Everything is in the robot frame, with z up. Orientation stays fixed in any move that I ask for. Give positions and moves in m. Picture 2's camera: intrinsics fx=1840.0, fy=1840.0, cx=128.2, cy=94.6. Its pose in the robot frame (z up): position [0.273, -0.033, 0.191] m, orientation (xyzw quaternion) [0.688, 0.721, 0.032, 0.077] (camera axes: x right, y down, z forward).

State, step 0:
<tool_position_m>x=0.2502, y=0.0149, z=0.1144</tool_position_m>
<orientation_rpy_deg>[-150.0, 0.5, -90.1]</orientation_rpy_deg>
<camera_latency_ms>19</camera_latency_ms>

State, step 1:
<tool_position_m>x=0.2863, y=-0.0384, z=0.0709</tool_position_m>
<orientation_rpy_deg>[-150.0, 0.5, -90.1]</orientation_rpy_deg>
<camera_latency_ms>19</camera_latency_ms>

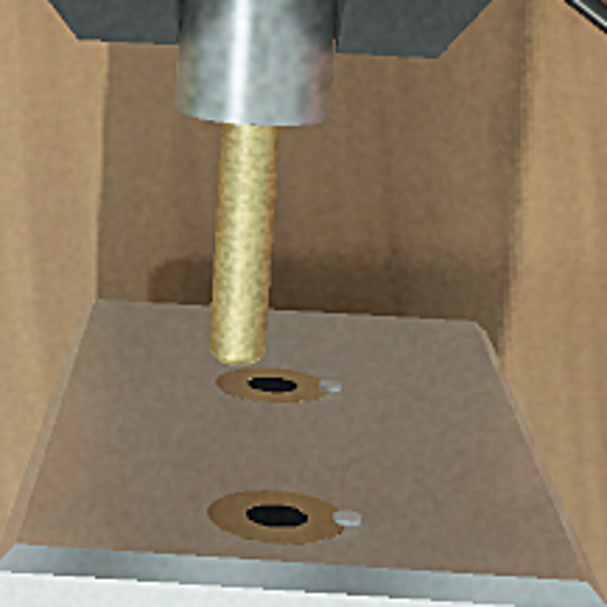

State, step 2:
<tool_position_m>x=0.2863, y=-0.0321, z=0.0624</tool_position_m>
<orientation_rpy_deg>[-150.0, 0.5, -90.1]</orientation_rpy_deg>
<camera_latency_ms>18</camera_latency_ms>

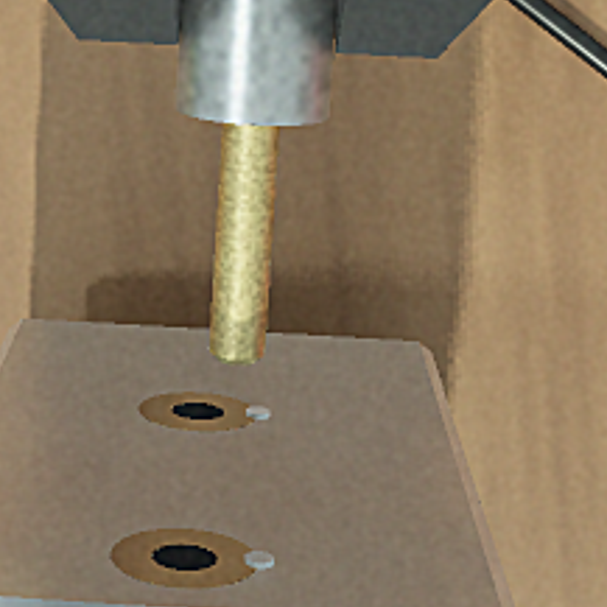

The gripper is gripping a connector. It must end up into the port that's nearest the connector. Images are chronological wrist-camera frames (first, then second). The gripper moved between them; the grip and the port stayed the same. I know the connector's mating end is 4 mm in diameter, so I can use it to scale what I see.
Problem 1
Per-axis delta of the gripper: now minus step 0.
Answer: x=0.0361, y=-0.0470, z=-0.0520
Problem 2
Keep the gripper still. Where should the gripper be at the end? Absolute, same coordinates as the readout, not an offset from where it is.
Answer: x=0.2863, y=-0.0321, z=0.0624
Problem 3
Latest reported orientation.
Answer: [-150.0, 0.5, -90.1]
